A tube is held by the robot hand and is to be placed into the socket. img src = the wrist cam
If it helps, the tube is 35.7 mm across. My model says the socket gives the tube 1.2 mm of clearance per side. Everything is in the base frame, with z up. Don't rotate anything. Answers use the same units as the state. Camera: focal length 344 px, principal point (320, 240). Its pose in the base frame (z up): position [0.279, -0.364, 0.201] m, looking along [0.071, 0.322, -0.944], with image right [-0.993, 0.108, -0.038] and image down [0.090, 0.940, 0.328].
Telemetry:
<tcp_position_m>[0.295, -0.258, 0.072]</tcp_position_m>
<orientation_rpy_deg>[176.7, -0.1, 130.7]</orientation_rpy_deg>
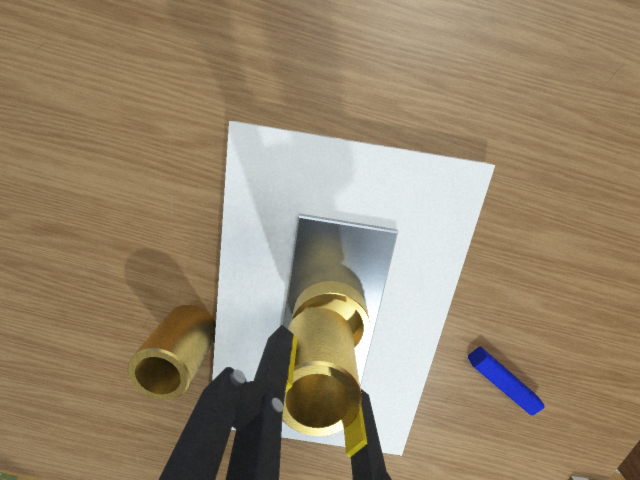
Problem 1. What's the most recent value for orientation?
[176.7, -0.1, 130.7]

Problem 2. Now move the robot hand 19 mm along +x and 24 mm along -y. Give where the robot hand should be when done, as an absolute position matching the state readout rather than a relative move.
[0.314, -0.282, 0.072]
